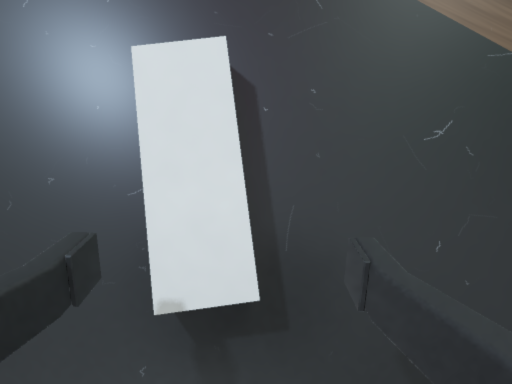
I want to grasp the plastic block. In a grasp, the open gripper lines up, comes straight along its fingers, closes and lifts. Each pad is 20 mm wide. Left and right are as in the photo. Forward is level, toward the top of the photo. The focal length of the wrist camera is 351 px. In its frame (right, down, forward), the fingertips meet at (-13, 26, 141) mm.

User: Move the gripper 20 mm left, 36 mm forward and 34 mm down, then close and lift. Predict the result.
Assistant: The fingers miss it, and close on air.

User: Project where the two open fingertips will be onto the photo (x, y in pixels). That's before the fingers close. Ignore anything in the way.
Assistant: (93, 181) and (286, 185)

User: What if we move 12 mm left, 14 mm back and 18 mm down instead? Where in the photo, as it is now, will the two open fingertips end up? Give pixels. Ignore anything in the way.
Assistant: (86, 285) and (309, 289)

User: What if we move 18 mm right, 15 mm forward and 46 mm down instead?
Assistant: (172, 224) and (355, 228)

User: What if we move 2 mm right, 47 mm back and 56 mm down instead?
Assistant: (141, 342) and (324, 344)

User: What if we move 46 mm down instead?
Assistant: (135, 253) and (322, 256)

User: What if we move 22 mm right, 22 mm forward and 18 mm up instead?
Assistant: (143, 194) and (417, 200)

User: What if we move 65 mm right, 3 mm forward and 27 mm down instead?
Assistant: (259, 246) and (463, 250)
